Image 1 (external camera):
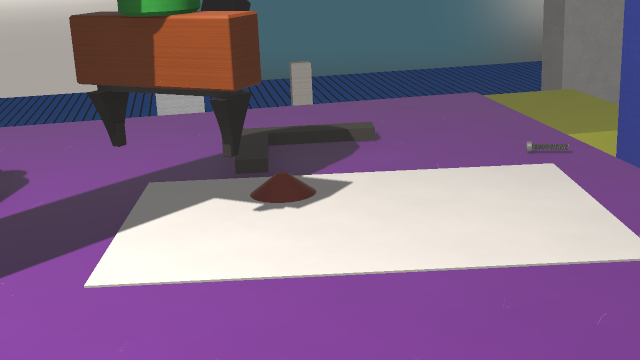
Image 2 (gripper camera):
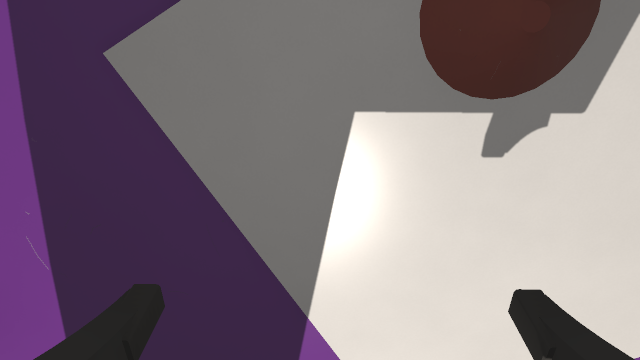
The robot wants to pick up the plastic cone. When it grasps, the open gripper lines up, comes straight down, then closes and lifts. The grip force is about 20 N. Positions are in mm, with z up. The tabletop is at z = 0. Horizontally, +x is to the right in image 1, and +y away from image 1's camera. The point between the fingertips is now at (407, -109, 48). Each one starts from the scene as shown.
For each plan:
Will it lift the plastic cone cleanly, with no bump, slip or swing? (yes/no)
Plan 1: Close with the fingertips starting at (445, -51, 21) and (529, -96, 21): no
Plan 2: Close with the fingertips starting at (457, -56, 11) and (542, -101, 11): no
